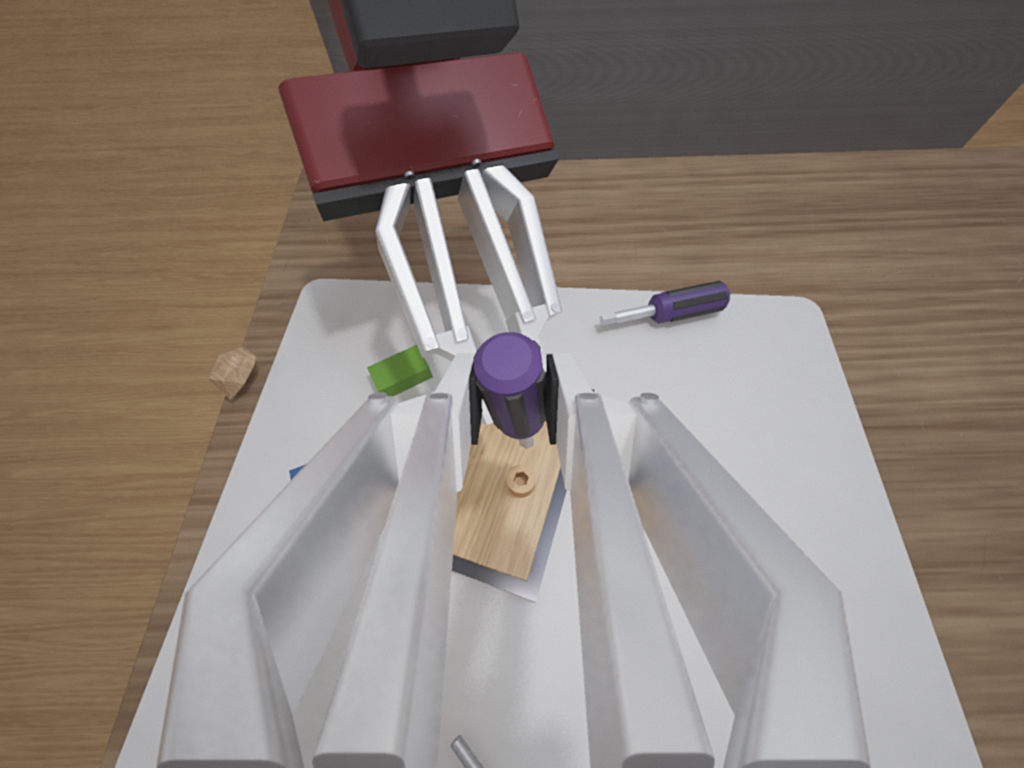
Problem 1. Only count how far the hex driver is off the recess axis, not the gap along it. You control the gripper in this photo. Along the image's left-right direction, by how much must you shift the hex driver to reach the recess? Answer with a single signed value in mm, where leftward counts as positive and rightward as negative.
+2.8 mm
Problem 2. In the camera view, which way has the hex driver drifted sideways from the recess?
To the right
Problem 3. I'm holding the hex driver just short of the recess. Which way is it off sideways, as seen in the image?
Right.
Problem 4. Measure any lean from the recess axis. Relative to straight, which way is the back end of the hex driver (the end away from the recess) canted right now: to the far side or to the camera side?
Camera side
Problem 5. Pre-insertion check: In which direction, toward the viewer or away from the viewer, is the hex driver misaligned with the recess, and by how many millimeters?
Away from the viewer, 8.7 mm
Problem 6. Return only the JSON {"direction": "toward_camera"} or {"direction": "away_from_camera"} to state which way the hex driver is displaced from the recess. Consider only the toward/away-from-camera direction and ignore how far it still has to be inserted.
{"direction": "away_from_camera"}
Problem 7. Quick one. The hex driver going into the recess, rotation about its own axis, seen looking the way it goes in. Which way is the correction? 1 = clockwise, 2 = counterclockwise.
1
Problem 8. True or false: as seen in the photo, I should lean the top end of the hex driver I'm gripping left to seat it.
False
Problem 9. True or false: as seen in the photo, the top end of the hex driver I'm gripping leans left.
True
